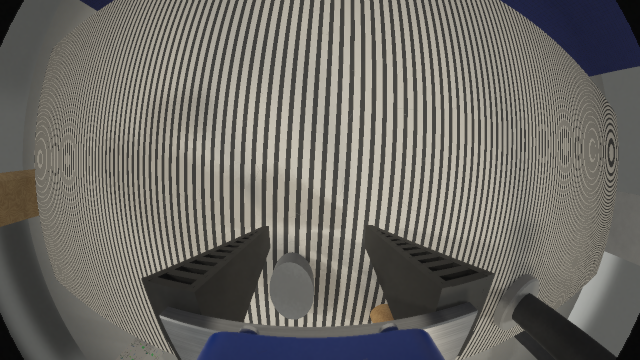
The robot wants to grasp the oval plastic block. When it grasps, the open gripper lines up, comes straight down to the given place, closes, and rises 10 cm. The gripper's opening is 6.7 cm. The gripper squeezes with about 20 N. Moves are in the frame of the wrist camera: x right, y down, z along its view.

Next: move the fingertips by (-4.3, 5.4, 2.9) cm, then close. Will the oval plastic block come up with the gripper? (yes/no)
no
